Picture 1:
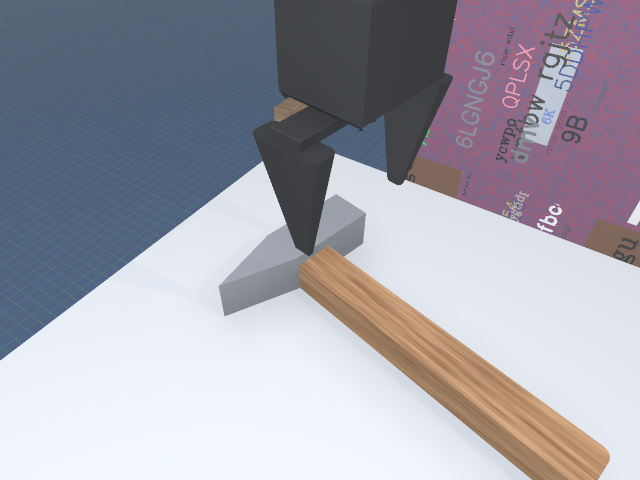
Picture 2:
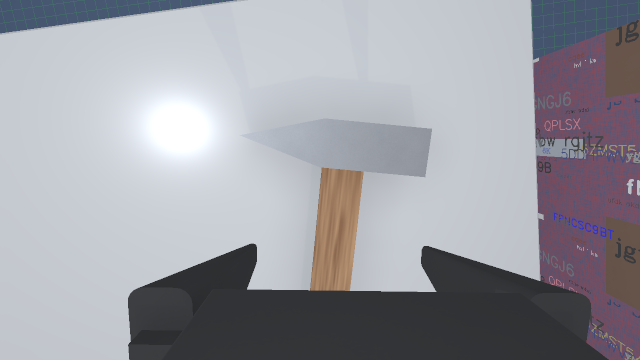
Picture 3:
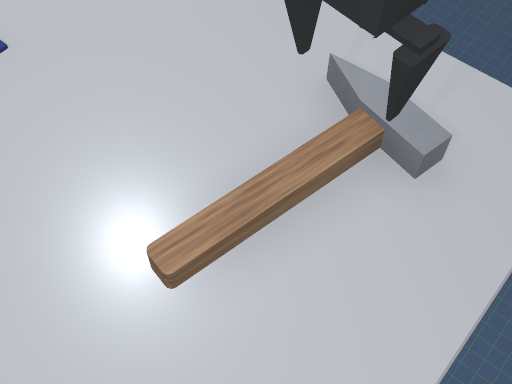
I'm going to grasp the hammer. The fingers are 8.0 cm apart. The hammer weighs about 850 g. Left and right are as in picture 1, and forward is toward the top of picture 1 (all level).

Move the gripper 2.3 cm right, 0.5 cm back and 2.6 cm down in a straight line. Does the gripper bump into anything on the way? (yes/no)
no
